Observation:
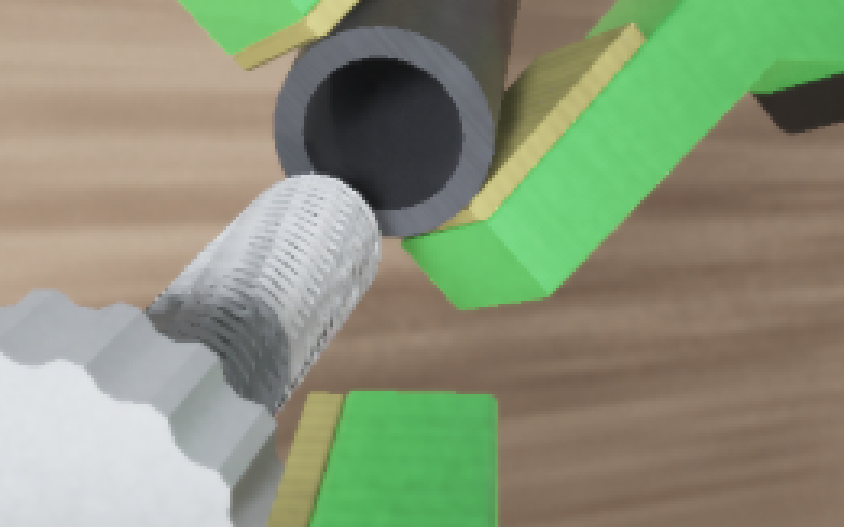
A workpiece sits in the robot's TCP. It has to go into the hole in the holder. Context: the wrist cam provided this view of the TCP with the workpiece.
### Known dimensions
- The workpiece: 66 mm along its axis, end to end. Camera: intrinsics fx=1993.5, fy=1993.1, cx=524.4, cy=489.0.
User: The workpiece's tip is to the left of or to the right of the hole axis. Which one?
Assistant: Left

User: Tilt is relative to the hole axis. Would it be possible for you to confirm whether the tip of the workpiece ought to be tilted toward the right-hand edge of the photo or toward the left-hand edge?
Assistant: It ought to be tilted toward the left-hand edge.

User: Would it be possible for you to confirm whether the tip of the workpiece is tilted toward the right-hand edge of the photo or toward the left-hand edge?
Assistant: It is tilted toward the right-hand edge.

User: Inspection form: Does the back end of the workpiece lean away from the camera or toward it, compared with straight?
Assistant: The back end leans 3° toward the camera.

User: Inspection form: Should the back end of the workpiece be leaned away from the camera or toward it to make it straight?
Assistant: The back end should be leaned 3° away from the camera.

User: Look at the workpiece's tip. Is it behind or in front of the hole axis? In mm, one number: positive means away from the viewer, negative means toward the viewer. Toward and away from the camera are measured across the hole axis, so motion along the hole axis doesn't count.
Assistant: 9.3

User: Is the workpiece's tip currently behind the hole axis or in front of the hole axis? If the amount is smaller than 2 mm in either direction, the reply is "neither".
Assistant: Behind

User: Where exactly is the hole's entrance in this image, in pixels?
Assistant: (383, 135)

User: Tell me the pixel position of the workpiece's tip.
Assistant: (315, 240)

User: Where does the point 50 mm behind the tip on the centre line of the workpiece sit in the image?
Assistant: (113, 477)

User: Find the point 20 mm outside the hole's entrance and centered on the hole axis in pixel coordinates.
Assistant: (353, 227)

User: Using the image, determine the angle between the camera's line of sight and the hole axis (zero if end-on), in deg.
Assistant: 21°

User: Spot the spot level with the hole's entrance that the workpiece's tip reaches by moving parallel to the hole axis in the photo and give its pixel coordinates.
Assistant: (322, 220)
